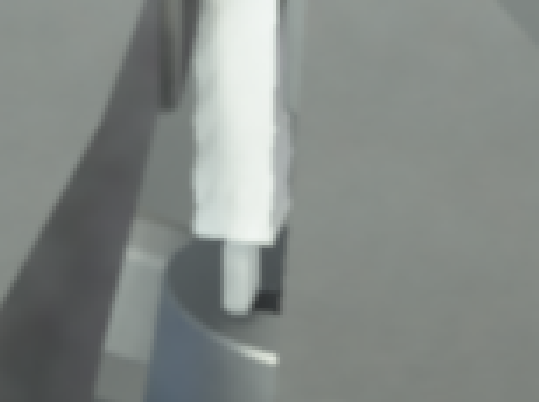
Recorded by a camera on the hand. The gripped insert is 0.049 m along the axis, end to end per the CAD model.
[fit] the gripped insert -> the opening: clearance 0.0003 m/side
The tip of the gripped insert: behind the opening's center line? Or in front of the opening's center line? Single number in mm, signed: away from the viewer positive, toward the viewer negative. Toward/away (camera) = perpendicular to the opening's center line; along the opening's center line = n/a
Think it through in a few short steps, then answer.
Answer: Tip at (241, 304), opening at (267, 300)
Gap along the axis ≈ 1.7 mm
Pushed straight in, it lands at (238, 321)
Its miss has a component of 25.5 px toward the viewer
Scale that way ≈ 5.28 px/mm
Offset = 25.5 / 5.28 = 4.8 mm
=> -4.8
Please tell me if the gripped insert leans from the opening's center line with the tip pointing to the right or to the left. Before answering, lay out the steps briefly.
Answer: Tip at (241, 304)
20 mm back along its center line: (245, 96)
If it were straight, that would be at (276, 99)
The difference has a component of 31.2 px to the left
At about 11.64 px/mm, that's 31.2 / 11.64 = 2.7 mm
Its back end leans asin(2.7 / 20) = 8° that way, so its tip points to the right
=> Right
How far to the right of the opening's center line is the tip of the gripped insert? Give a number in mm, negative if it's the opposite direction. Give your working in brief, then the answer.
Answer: Tip at (241, 304), opening at (267, 300)
Gap along the axis ≈ 1.7 mm
Pushed straight in, it lands at (238, 321)
Its miss has a component of 25.3 px to the left
Scale that way ≈ 11.0 px/mm
Offset = 25.3 / 11.0 = 2.3 mm
=> -2.3
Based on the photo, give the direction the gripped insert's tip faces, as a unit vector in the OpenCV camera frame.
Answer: [-0.03, 0.95, 0.32]
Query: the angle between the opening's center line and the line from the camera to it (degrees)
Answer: 62 degrees
